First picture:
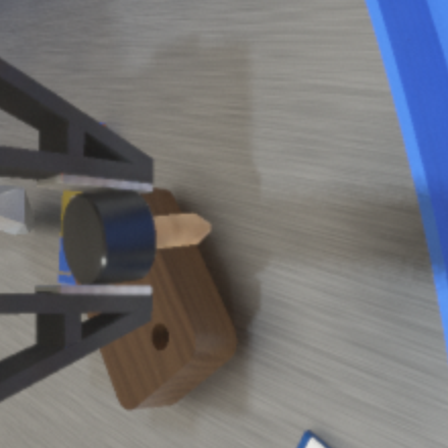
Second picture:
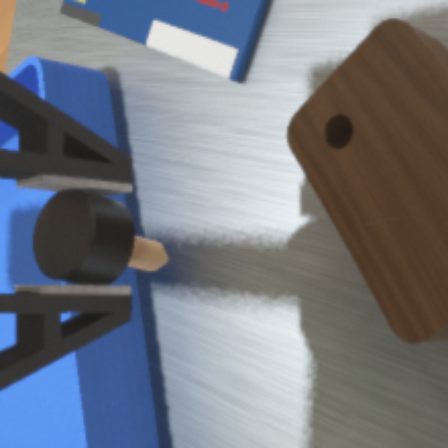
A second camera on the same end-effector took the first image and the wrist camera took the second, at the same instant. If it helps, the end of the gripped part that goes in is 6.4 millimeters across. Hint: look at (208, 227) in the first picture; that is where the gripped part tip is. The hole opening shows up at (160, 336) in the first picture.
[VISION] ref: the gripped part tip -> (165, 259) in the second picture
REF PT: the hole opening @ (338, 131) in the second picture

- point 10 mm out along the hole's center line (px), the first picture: (129, 338)
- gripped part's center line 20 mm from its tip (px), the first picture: (126, 235)
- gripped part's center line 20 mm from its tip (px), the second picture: (98, 242)
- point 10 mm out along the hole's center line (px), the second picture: (308, 123)
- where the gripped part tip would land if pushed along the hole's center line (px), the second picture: (216, 261)
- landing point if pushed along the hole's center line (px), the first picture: (260, 231)
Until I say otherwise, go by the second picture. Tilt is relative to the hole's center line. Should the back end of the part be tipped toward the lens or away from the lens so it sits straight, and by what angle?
Away from the lens, 5°
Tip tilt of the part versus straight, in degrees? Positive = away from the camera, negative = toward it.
+5°
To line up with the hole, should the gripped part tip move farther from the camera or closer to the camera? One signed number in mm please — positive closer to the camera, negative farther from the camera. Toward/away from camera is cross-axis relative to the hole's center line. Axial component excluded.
+29.7
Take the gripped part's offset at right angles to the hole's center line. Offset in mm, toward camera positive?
-29.7 mm
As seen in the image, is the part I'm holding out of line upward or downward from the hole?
downward
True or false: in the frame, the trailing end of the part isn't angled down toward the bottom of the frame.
True
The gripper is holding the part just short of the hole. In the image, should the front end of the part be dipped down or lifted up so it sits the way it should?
up
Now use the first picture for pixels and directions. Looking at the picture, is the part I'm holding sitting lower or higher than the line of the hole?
higher
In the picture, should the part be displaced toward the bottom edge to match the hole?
Yes
